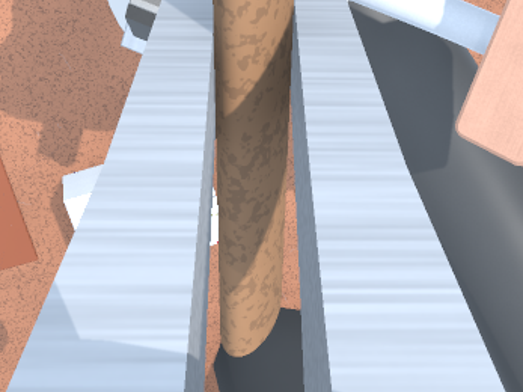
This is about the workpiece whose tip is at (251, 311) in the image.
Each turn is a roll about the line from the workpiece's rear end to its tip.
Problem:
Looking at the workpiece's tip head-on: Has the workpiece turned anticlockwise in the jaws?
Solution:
Yes
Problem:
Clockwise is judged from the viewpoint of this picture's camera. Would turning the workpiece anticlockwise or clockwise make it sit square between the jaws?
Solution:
Anticlockwise
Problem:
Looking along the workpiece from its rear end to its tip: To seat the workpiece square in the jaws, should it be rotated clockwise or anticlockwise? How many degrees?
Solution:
Anticlockwise, 17°
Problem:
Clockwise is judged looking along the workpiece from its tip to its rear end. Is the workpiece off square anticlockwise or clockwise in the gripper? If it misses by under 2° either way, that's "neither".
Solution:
Anticlockwise
